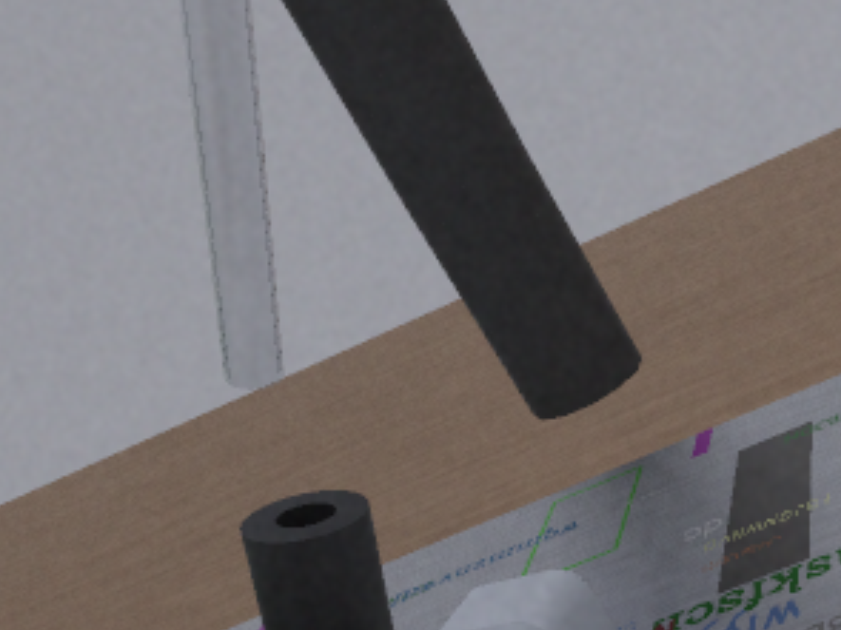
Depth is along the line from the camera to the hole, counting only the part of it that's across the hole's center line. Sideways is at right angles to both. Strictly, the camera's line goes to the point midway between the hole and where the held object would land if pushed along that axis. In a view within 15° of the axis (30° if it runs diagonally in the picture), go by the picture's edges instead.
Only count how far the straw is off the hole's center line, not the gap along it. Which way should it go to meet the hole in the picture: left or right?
Right
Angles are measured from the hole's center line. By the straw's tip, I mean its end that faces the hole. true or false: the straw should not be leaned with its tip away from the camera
true
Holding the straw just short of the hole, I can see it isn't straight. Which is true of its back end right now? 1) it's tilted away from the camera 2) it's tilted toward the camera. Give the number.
2
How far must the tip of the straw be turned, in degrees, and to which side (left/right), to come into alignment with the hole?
5.0 degrees, right
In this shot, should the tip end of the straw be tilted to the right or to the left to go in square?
It should be tilted to the right.
